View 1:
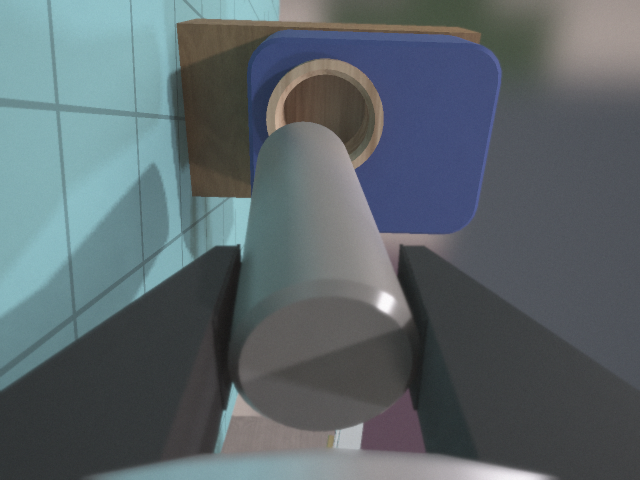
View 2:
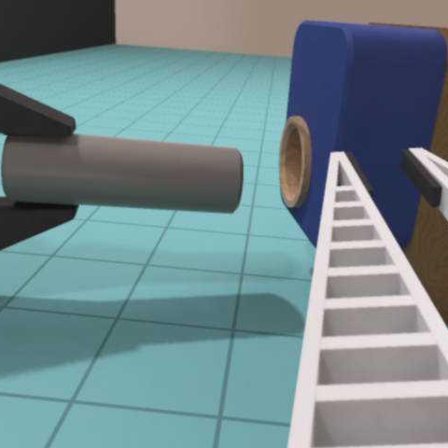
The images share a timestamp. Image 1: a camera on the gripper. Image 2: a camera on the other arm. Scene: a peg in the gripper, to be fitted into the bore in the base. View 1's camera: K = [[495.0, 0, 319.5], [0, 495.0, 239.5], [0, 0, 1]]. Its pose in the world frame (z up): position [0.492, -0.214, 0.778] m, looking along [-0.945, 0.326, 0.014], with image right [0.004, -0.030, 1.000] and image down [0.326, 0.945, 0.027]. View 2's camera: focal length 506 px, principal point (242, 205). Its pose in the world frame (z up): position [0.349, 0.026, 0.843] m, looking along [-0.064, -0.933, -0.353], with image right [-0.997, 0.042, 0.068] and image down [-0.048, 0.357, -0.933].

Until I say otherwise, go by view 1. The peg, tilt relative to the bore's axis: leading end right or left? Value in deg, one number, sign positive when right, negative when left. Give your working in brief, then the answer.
Leading end at (303, 166)
50 mm back along its center line: (311, 238)
If it were straight, that would be at (296, 237)
The difference has a component of 15.0 px right
At about 4.48 px/mm, that's 15.0 / 4.48 = 3.3 mm
Its back end leans asin(3.3 / 50) = 4° that way, so its leading end points left
Answer: -4
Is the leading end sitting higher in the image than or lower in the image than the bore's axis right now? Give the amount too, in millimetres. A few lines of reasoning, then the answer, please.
Leading end at (303, 166), bore at (324, 121)
Gap along the axis ≈ 25.6 mm
Pushed straight in, it lands at (305, 143)
Its miss has a component of 22.0 px toward the bottom of the picture
Scale that way ≈ 2.78 px/mm
Offset = 22.0 / 2.78 = 7.9 mm
Answer: lower, 7.9 mm
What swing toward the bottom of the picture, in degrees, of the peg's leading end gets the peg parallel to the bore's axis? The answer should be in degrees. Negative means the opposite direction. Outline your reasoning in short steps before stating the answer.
Leading end at (303, 166)
50 mm back along its center line: (311, 238)
If it were straight, that would be at (296, 237)
The difference has a component of 0.5 px toward the bottom of the picture
At about 4.01 px/mm, that's 0.5 / 4.01 = 0.1 mm
Its back end leans asin(0.1 / 50) = 0° that way
Answer: 0
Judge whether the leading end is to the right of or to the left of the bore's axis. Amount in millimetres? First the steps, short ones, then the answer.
Leading end at (303, 166), bore at (324, 121)
Gap along the axis ≈ 25.6 mm
Pushed straight in, it lands at (305, 143)
Its miss has a component of 19.7 px left
Scale that way ≈ 2.81 px/mm
Offset = 19.7 / 2.81 = 7.0 mm
Answer: left, 7.0 mm
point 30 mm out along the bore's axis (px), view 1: (325, 145)
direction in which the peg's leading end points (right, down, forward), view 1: [-0.07, -0.45, 0.89]
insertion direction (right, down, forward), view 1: [0.00, -0.45, 0.89]
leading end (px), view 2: (237, 181)
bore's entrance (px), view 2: (290, 162)
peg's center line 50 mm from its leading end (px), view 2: (119, 172)
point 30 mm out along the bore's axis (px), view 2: (225, 161)
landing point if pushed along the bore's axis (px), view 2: (293, 181)
